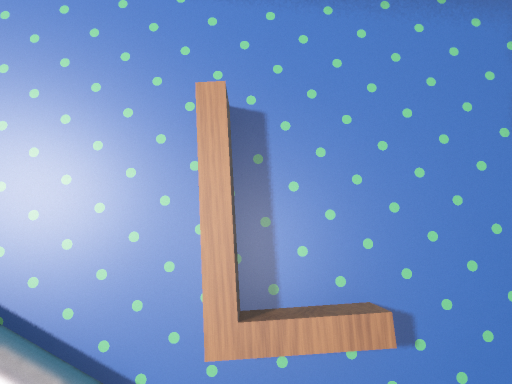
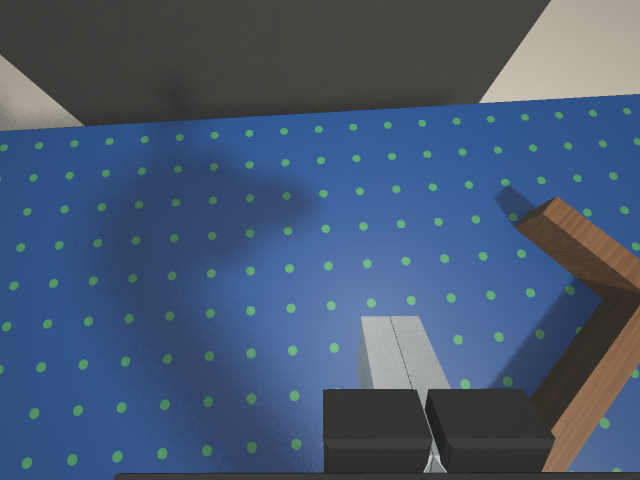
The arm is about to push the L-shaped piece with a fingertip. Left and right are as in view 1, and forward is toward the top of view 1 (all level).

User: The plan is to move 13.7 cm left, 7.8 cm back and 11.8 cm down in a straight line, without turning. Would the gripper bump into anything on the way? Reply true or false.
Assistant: true
